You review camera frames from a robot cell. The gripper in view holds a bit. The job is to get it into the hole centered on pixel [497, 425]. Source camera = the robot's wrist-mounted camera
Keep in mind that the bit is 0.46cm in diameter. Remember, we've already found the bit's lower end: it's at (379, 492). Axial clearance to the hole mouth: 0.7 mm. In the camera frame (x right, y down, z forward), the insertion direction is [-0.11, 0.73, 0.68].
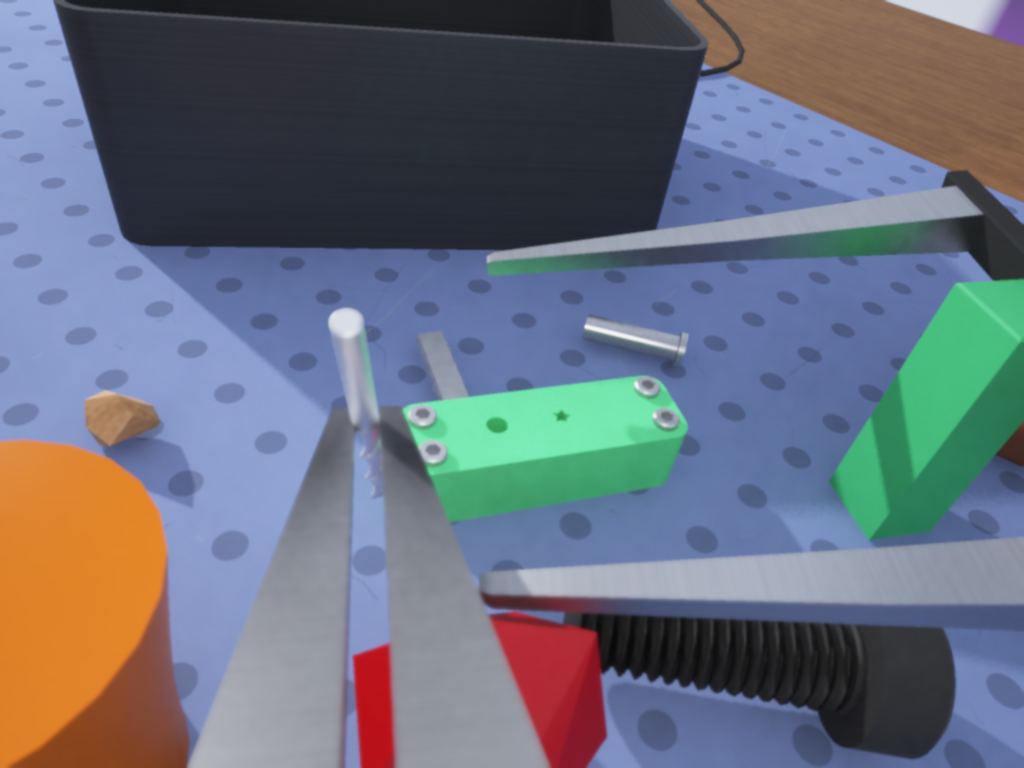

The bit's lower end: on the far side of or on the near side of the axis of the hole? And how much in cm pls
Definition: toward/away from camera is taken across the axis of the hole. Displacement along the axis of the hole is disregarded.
Near side, 2.29 cm
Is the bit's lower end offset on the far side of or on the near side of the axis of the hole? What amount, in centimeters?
Near side, 2.29 cm
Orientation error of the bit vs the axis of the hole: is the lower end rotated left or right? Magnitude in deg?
Right, 1°
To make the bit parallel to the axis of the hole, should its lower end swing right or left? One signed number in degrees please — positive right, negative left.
-1
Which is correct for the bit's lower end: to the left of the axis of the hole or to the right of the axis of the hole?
Left
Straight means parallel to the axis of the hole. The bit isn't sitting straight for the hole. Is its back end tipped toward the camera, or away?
Toward
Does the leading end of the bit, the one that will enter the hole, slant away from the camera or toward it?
away
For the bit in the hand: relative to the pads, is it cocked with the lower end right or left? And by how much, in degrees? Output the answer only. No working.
Right, 4°
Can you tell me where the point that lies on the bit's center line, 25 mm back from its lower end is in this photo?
(370, 446)
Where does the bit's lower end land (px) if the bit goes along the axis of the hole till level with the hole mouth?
(379, 493)
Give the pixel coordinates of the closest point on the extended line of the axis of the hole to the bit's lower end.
(497, 423)
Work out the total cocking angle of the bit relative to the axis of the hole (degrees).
19°
